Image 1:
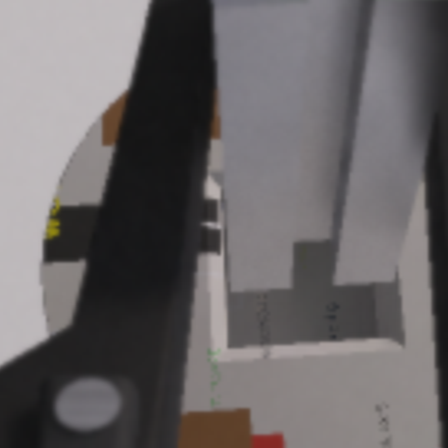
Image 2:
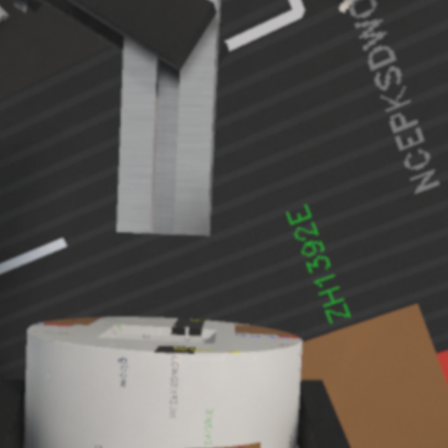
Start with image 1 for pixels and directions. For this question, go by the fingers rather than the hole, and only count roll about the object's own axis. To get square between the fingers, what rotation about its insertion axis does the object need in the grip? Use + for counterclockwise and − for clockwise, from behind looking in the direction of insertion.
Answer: -5°
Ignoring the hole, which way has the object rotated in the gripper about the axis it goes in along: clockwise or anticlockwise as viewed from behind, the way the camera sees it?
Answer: anticlockwise
